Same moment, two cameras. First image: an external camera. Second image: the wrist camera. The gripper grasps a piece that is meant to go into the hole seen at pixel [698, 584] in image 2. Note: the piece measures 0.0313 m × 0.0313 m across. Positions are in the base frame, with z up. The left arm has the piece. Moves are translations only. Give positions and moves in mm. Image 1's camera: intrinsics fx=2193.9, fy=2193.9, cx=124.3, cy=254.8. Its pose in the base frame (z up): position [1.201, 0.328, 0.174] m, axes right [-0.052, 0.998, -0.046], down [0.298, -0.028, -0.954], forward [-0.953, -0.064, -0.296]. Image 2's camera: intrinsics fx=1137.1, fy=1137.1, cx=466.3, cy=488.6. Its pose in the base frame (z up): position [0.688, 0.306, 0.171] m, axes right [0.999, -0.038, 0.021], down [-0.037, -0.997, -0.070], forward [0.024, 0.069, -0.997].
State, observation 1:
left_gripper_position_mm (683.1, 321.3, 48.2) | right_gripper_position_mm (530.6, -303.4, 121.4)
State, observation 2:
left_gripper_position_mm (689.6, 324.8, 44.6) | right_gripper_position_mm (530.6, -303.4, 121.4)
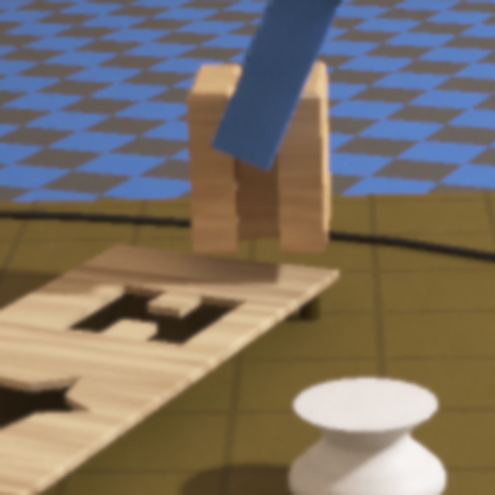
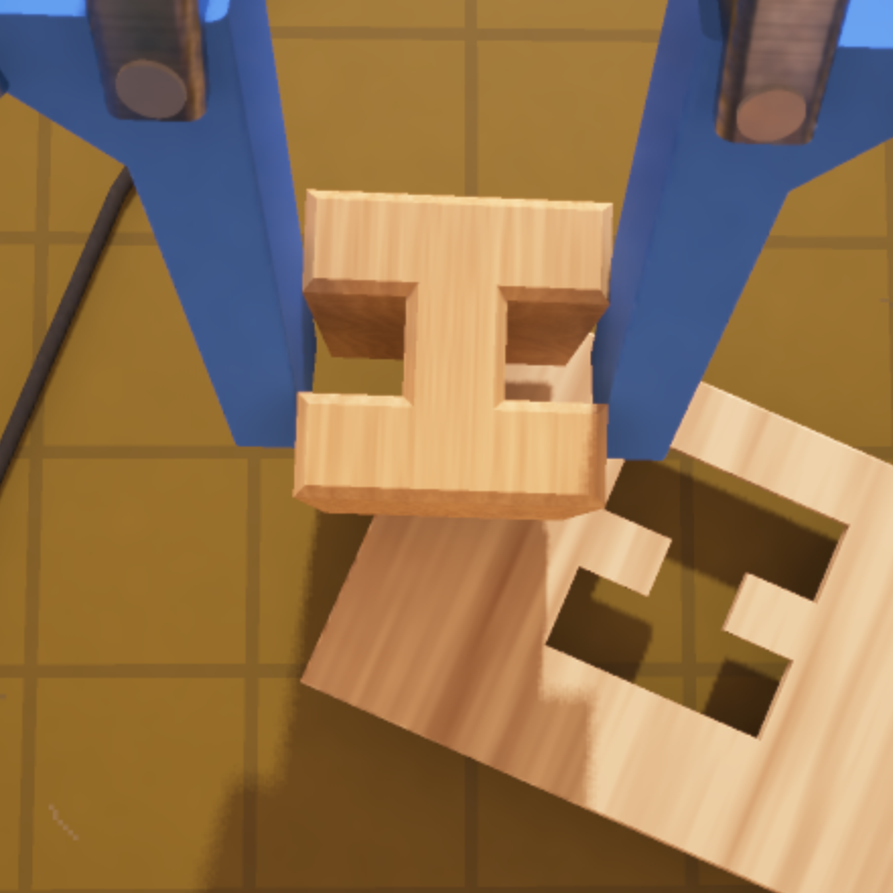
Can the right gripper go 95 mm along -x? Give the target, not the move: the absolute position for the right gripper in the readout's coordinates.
(435.6, -303.4, 121.4)
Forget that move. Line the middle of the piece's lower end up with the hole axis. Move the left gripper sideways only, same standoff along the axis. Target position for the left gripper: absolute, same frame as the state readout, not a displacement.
(723.9, 298.7, 44.6)
